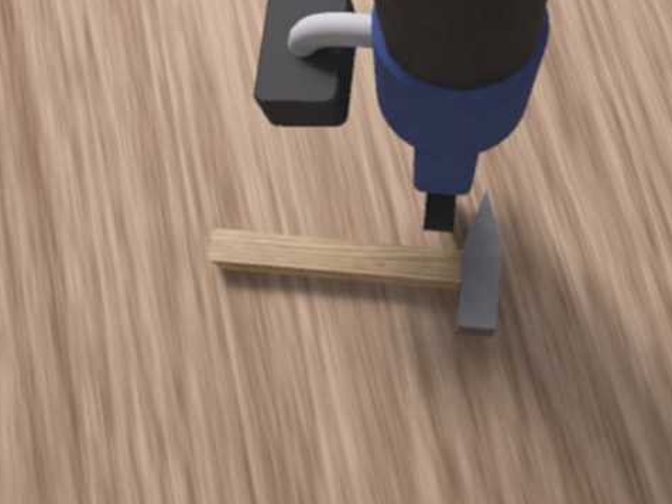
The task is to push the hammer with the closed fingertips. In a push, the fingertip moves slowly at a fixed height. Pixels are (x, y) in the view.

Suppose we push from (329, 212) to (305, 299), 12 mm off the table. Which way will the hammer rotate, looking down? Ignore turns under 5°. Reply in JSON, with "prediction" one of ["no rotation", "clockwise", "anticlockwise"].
{"prediction": "anticlockwise"}
